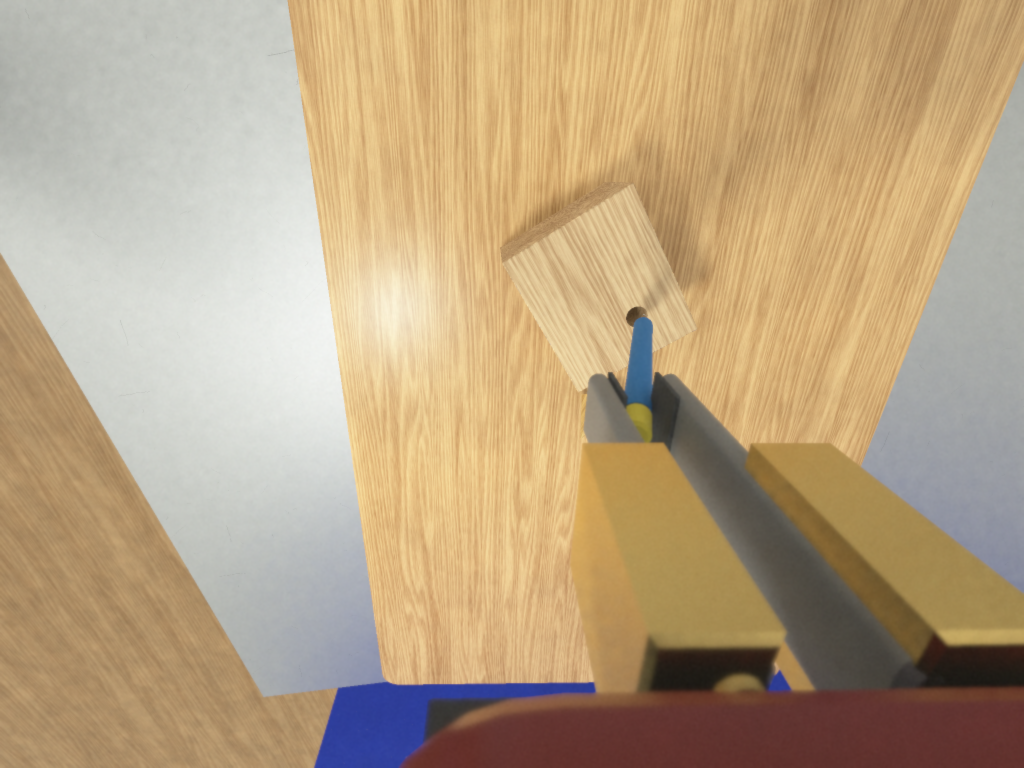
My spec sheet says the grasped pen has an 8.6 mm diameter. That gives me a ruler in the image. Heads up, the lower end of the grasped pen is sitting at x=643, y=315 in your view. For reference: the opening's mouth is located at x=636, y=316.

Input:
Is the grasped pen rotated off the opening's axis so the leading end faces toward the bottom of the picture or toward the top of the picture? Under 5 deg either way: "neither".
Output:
neither
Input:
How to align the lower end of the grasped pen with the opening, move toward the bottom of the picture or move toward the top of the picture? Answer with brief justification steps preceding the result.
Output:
Leading end at x=643, y=315, opening at x=636, y=316
Gap along the axis ≈ 1.7 mm
Pushed straight in, it lands at x=642, y=314
Its miss has a component of 2.8 px toward the top of the picture
Scale that way ≈ 1.9 px/mm
Offset = 2.8 / 1.9 = 1.5 mm
Answer: Down
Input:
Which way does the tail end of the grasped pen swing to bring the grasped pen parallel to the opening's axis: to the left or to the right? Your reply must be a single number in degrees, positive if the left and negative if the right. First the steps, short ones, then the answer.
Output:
Leading end at x=643, y=315
50 mm back along its center line: x=641, y=346
If it were straight, that would be at x=681, y=348
The difference has a component of 37.9 px to the left
At about 2.41 px/mm, that's 37.9 / 2.41 = 15.7 mm
Its tail end leans asin(15.7 / 50) = 18° that way, so its leading end points to the right
Answer: -18
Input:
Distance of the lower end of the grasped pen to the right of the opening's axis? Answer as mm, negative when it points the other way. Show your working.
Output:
Leading end at x=643, y=315, opening at x=636, y=316
Gap along the axis ≈ 1.7 mm
Pushed straight in, it lands at x=642, y=314
Its miss has a component of 5.7 px to the right
Scale that way ≈ 1.93 px/mm
Offset = 5.7 / 1.93 = 3.0 mm
Answer: +3.0
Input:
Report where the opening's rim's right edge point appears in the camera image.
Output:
x=647, y=316
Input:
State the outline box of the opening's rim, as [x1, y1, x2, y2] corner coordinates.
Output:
[626, 306, 647, 327]
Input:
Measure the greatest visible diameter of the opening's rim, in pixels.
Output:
23
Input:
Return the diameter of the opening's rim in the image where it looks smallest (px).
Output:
20
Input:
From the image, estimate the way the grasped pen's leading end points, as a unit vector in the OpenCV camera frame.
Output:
[0.29, -0.39, 0.87]
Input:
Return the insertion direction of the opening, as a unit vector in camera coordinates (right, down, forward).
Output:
[-0.02, -0.41, 0.91]
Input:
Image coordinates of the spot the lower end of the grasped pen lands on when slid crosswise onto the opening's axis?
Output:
x=637, y=317
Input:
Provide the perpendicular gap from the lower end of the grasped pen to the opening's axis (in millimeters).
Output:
3.3
